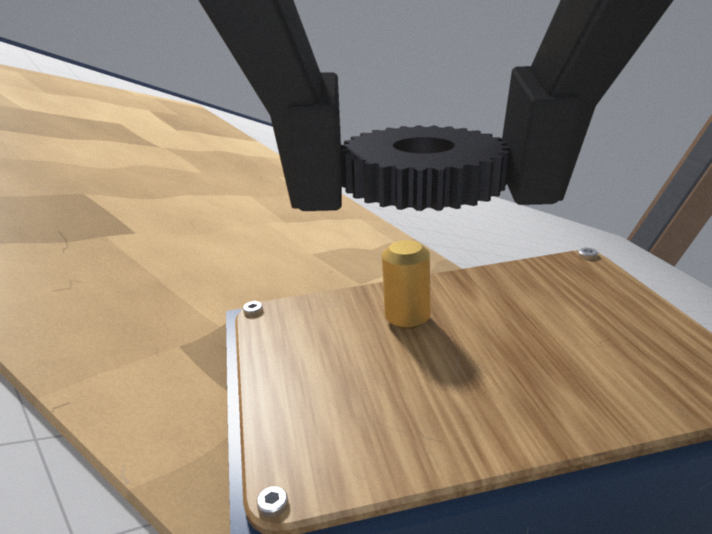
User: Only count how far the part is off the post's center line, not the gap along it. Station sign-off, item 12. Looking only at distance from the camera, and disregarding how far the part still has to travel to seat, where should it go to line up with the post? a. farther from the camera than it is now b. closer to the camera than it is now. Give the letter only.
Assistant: a

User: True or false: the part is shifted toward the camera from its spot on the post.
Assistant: True

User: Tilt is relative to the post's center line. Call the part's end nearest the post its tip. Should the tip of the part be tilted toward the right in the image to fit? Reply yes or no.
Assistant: yes

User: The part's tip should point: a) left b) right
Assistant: b

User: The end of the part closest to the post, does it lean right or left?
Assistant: It leans left.

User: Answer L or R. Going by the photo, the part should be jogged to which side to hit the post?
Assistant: L

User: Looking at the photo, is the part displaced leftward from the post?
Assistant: No
